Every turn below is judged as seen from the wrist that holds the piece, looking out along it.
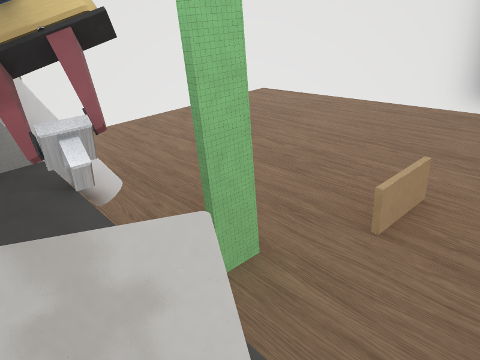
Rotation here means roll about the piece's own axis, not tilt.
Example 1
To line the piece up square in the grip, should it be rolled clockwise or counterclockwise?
clockwise
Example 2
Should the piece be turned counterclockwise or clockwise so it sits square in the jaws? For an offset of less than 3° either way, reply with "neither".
clockwise
